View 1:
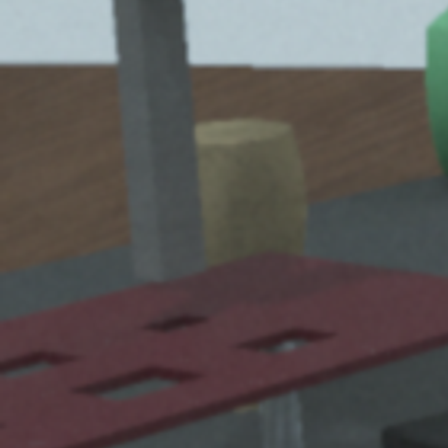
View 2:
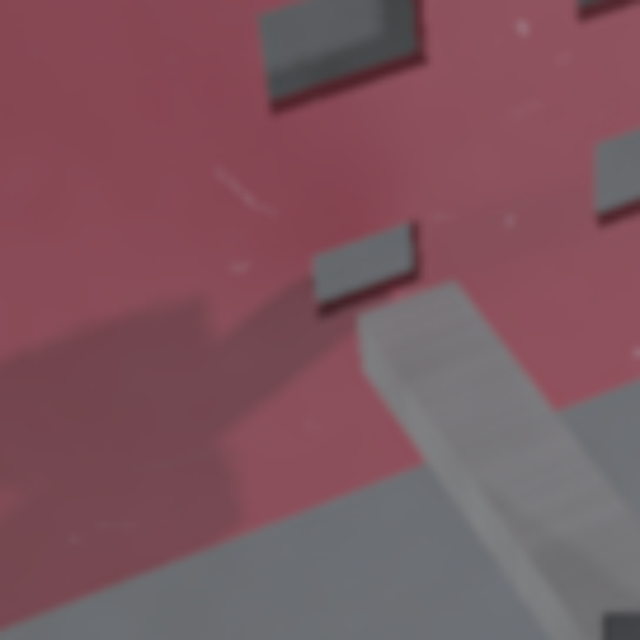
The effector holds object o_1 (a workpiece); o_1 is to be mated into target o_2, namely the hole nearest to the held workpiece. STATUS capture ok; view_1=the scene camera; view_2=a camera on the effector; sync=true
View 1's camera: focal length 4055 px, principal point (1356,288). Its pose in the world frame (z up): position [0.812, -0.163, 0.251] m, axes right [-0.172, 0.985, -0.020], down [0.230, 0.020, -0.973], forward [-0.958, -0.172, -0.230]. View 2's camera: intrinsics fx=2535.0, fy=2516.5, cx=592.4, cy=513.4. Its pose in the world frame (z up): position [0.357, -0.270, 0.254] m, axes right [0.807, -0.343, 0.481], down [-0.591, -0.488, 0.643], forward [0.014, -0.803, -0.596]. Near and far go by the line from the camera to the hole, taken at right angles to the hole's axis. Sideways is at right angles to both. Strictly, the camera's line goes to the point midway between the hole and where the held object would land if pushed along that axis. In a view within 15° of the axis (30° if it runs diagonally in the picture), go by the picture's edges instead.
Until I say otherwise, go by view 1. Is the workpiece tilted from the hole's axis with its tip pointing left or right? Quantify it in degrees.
Left, 0.3 deg
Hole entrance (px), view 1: (175,323)
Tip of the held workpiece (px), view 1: (171,274)
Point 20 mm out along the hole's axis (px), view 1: (160,164)
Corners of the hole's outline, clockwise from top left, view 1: (135,327), (183,314), (214,318), (166,332)
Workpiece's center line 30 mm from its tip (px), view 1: (150,34)
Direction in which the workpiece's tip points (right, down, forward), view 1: [0.01, 0.97, 0.23]
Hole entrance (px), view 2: (368,270)
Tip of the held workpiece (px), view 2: (408,325)
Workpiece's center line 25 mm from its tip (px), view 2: (589,572)
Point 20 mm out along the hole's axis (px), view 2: (505,455)
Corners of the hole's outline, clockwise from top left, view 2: (312,258), (418,220), (423,281), (320,319)
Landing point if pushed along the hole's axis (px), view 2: (368,270)
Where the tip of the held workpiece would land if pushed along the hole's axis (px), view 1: (175,323)
